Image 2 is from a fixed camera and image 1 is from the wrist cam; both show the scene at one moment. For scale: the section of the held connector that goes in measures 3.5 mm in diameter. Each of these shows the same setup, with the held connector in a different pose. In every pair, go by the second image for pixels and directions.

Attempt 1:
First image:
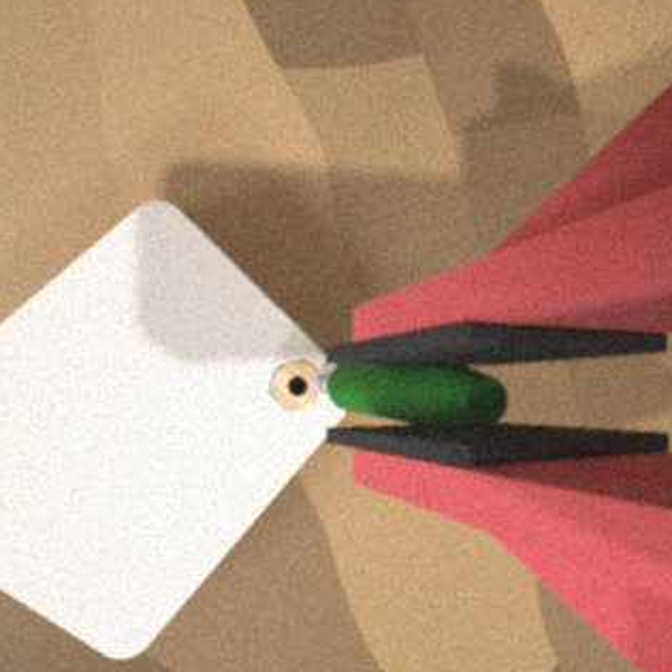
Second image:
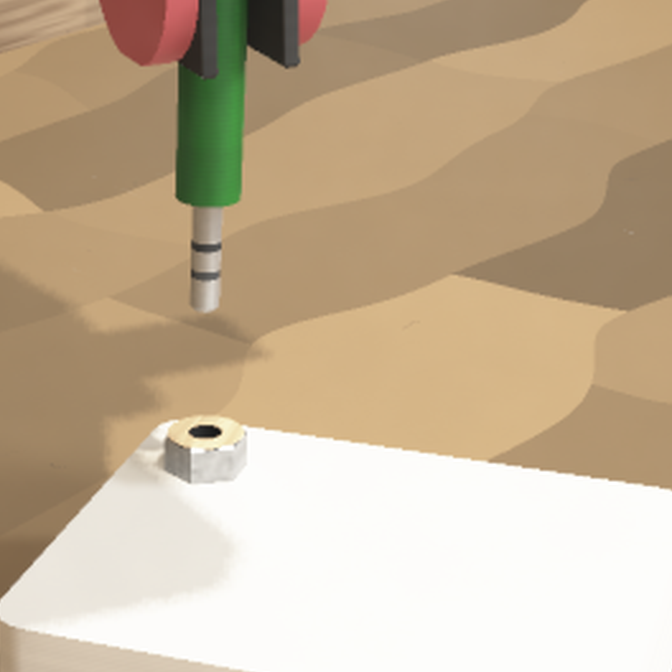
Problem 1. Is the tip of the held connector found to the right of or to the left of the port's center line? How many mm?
0 mm

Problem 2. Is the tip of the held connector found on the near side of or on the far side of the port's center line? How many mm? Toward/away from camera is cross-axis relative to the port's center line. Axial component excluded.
1 mm to the near side

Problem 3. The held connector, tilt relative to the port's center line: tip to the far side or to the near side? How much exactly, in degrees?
0°
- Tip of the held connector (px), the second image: [204, 308]
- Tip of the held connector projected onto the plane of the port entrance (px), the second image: [205, 435]

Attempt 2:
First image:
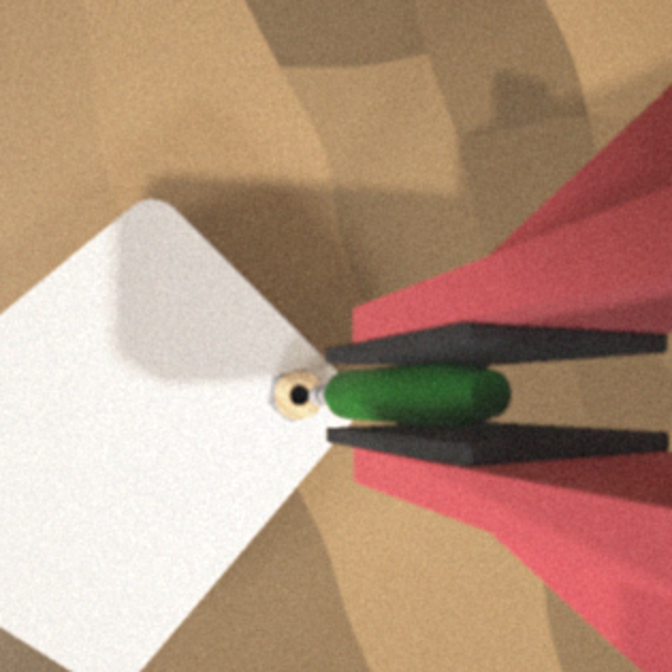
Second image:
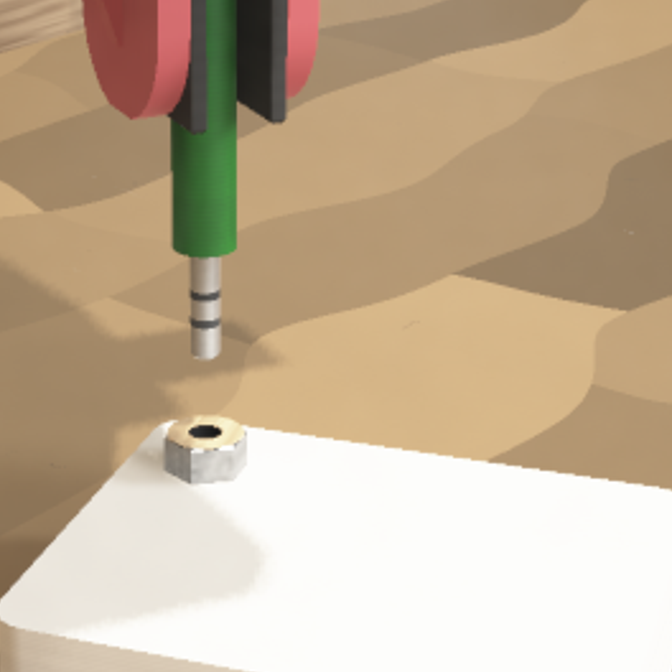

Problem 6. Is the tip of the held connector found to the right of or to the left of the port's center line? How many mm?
0 mm

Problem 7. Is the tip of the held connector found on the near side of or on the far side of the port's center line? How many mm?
0 mm

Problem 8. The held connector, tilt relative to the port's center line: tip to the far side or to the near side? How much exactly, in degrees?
0°
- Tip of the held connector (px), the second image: [205, 356]
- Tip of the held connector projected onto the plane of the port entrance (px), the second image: [205, 432]

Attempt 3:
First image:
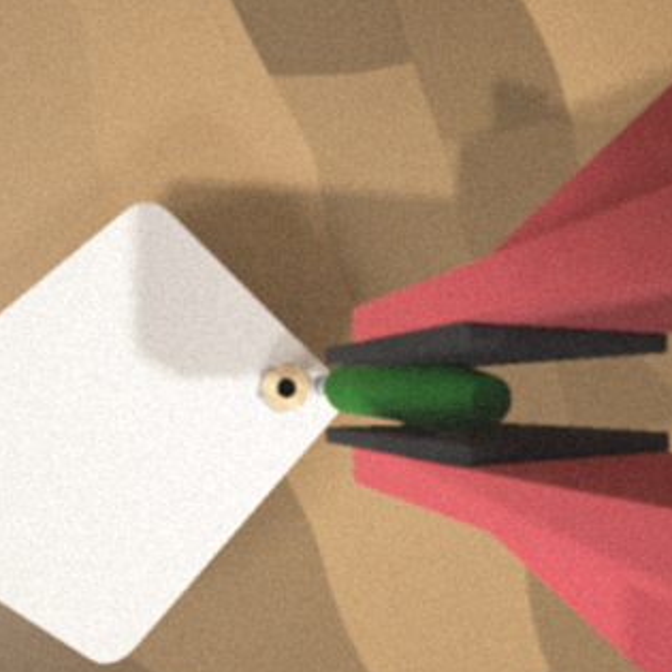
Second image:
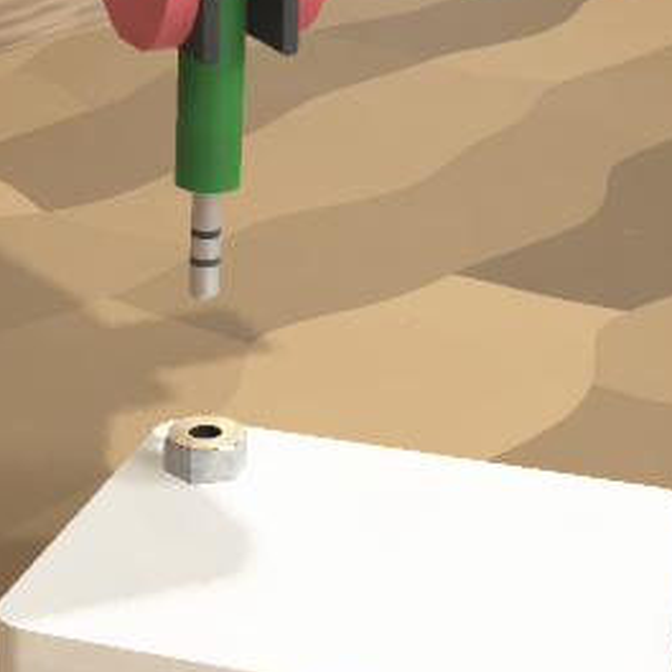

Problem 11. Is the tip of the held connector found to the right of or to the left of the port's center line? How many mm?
0 mm

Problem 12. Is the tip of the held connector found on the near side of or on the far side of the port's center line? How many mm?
0 mm

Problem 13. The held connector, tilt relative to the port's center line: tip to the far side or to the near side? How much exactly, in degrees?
1° to the near side
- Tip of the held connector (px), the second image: [203, 296]
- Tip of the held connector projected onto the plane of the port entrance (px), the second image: [204, 432]

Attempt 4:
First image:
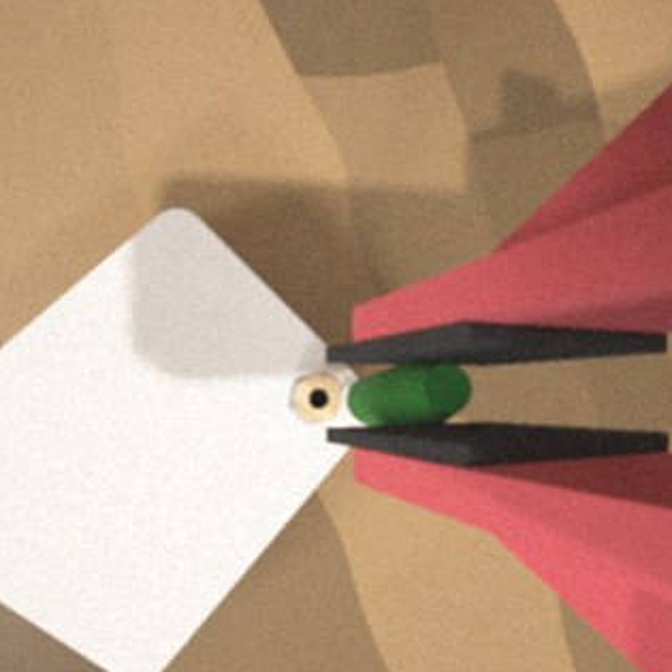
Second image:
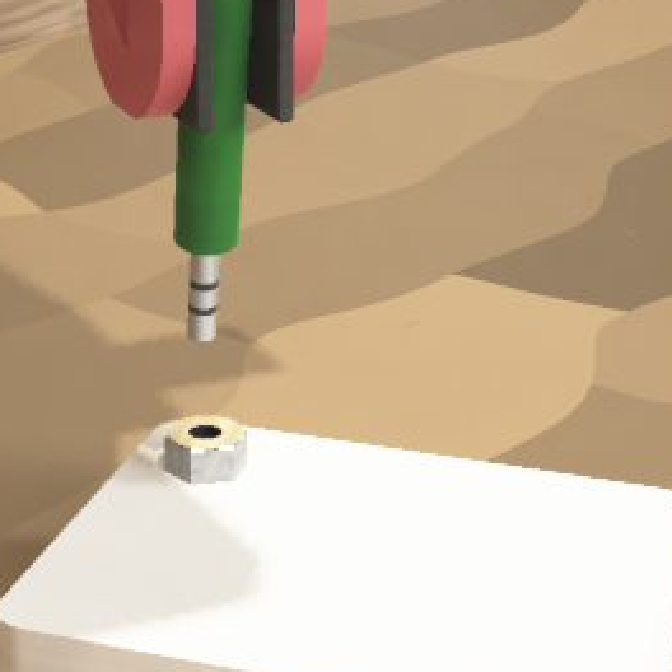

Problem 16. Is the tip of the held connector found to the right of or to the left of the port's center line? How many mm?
0 mm

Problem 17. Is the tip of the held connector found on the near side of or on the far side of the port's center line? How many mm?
3 mm to the far side

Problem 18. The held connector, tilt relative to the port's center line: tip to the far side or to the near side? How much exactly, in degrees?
11° to the far side
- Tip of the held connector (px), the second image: [201, 337]
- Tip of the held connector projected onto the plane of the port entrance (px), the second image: [201, 422]

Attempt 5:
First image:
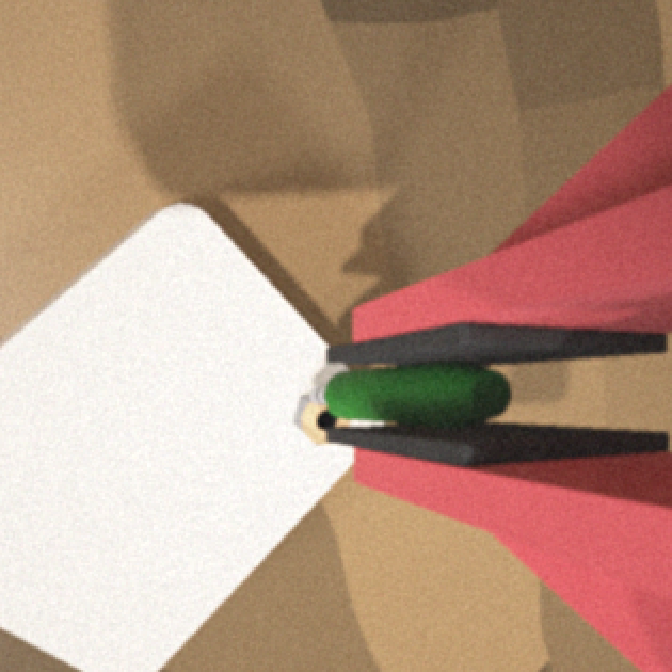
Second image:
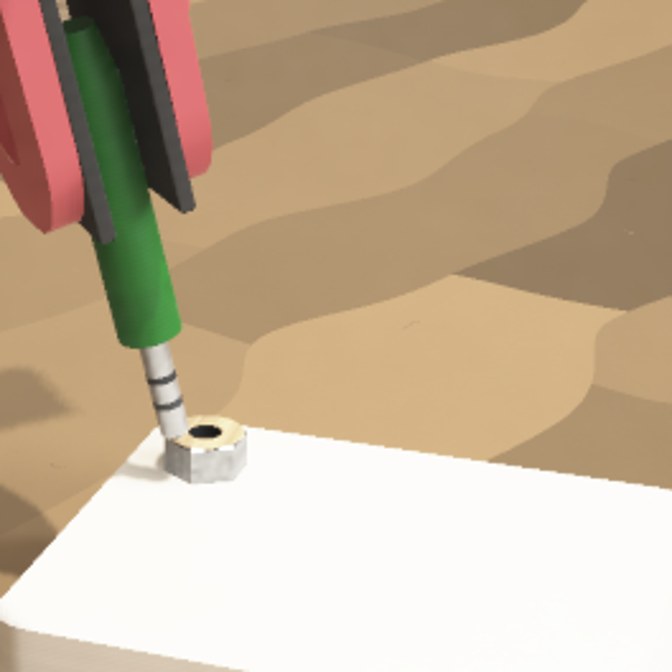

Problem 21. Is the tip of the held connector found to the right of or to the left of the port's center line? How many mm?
4 mm left

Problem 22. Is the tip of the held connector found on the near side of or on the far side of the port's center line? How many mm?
5 mm to the near side

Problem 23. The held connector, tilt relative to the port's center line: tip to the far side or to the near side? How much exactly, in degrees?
5° to the far side
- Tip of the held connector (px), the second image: [175, 433]
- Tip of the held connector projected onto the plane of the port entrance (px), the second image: [175, 448]
